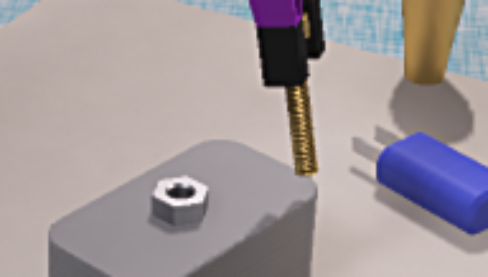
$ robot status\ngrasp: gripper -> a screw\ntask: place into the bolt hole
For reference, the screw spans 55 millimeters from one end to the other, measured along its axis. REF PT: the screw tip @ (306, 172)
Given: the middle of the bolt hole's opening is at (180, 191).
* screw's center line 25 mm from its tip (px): (298, 102)
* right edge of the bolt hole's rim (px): (193, 192)
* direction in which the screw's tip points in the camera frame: [0.14, 0.93, 0.34]
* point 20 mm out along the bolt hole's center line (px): (182, 137)
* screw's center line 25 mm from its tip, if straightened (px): (312, 105)

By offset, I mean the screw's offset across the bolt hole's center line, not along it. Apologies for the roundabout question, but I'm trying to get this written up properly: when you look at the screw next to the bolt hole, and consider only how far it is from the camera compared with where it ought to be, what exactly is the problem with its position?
It's too far from the camera

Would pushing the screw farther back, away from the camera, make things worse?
Yes

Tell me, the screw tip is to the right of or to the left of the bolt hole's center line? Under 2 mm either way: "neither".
right

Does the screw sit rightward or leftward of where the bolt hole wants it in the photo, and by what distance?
Rightward, 40.6 mm

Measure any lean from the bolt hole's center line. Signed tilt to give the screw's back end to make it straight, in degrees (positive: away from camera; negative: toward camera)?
-6°

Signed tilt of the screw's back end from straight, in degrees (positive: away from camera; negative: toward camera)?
+6°

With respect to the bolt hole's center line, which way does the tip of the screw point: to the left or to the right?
right

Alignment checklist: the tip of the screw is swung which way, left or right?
right
